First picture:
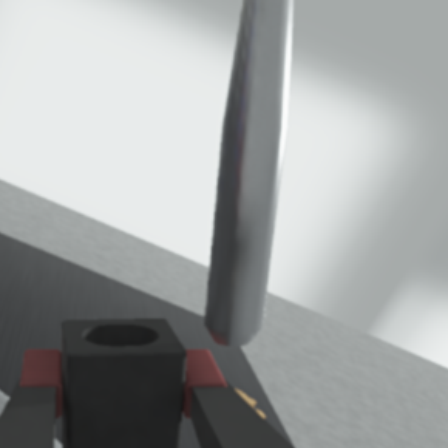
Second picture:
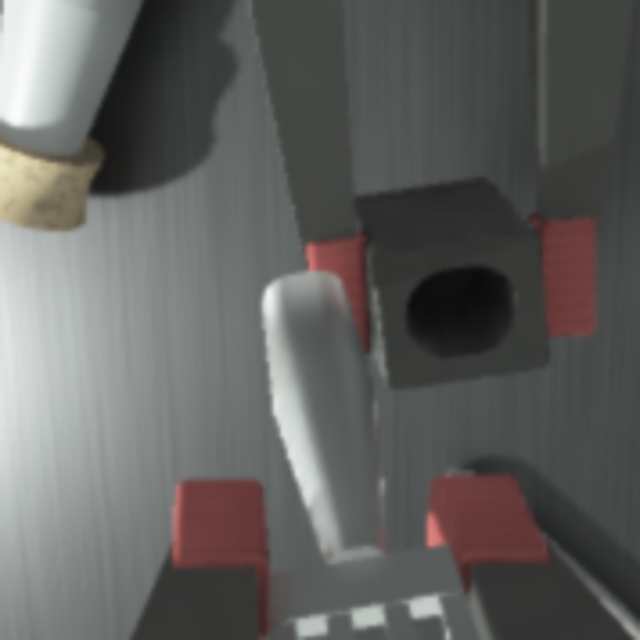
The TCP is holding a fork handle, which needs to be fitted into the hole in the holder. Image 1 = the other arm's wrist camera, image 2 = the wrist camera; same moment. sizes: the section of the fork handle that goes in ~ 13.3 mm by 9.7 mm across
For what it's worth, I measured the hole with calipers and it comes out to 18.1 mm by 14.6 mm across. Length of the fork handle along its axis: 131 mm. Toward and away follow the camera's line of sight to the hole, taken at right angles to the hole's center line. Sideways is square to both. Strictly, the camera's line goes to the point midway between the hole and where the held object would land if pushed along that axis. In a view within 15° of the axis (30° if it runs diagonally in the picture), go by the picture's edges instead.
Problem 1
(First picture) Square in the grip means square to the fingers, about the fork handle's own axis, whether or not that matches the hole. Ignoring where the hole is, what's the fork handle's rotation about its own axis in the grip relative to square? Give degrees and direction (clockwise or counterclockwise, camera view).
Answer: 10° counterclockwise
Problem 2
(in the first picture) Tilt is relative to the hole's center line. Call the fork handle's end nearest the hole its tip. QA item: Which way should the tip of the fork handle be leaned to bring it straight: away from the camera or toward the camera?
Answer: The tip should be leaned 2° away from the camera.
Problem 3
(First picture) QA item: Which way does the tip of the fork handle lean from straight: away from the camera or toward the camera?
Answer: The tip leans 2° toward the camera.
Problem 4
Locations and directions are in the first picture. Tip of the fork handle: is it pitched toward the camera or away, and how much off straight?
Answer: Toward, 2°
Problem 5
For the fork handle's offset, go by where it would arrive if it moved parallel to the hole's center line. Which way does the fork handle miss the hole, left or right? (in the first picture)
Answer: right
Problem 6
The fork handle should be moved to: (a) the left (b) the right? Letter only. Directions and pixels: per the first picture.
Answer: a
